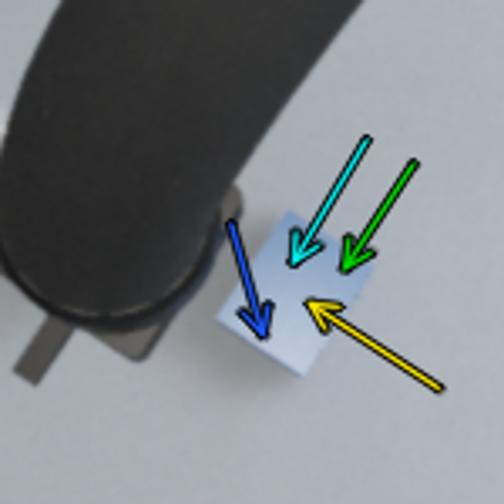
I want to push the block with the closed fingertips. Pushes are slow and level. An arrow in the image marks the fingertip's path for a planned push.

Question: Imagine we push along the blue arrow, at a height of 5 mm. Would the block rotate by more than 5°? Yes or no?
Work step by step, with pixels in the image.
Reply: The push goes from (230, 223) to (262, 334).
In the image, it goes mostly down.
The center of mass is at (295, 294).
The push's line passes left of the center of mass.
Pushing down, left of the center of mass, turns it counterclockwise.
Answer: Yes
